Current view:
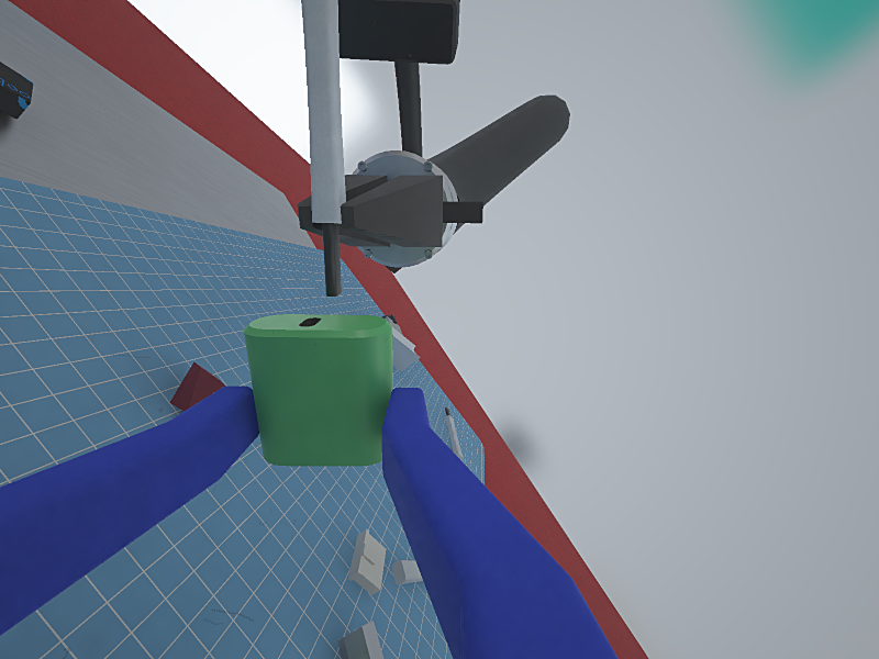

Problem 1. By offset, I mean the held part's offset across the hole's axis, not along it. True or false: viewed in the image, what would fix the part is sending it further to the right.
False
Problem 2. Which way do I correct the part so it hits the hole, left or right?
left
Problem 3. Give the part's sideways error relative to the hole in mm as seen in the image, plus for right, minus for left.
+6.1 mm
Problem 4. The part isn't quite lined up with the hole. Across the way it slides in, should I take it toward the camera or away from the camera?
toward
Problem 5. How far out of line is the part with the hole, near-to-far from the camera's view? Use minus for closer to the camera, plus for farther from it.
+5.8 mm
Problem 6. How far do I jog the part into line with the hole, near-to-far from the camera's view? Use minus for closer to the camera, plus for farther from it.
-5.8 mm
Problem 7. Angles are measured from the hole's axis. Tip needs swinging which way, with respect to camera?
Away from the camera.
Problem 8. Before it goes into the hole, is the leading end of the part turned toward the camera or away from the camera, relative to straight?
toward
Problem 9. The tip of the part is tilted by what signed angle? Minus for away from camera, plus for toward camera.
+2°
